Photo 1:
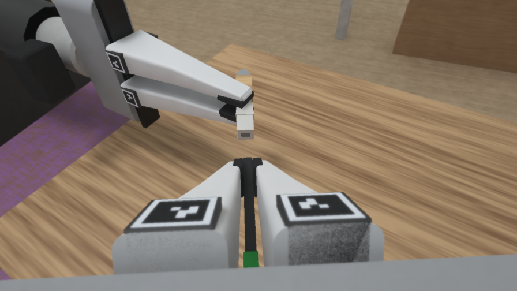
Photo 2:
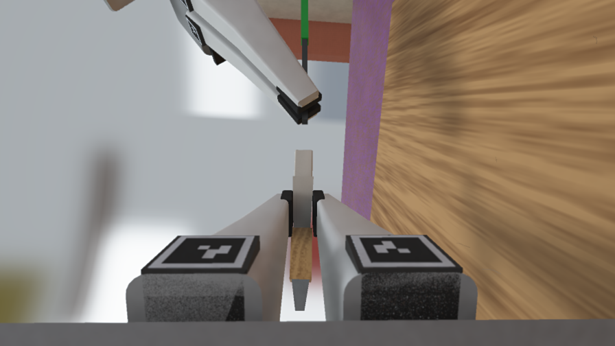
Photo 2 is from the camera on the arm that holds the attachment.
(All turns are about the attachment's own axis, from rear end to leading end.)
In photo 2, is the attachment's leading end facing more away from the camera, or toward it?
away
